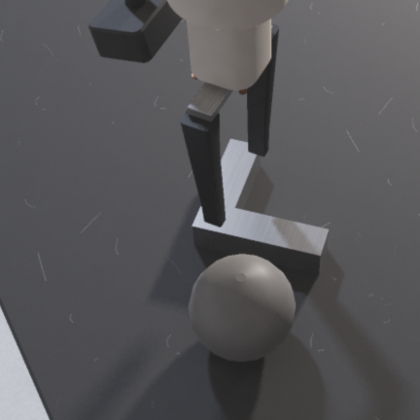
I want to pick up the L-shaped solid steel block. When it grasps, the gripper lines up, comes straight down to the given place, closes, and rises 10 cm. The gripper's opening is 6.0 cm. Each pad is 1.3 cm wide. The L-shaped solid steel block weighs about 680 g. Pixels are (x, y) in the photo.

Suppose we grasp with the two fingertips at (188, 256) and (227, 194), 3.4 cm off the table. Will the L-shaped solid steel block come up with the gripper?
No
